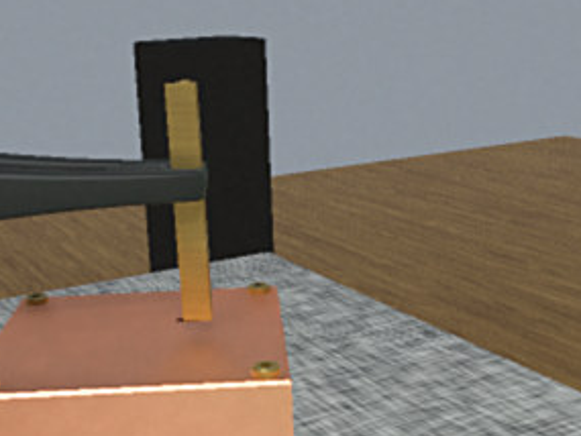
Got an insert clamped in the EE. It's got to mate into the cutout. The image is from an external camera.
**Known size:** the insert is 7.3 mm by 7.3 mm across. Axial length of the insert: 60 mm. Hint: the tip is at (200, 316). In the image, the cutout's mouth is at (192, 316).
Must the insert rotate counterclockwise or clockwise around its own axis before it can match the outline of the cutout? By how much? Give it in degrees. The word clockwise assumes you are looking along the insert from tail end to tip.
Can't tell exactly from this view: somewhere between 17 degrees clockwise and 17 degrees counterclockwise. A closer look or another angle would help.
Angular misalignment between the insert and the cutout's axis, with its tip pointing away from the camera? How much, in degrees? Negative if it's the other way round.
+1
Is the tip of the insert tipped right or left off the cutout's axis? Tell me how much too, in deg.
1 degree right
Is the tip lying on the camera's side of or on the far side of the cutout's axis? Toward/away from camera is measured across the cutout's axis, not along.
Camera's side
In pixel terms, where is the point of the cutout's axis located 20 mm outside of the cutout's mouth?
(187, 245)
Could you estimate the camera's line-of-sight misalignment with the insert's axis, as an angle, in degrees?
71
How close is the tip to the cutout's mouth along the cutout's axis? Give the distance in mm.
4.0 mm
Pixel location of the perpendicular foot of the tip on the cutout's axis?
(191, 302)
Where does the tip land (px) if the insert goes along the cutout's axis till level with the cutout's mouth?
(201, 330)
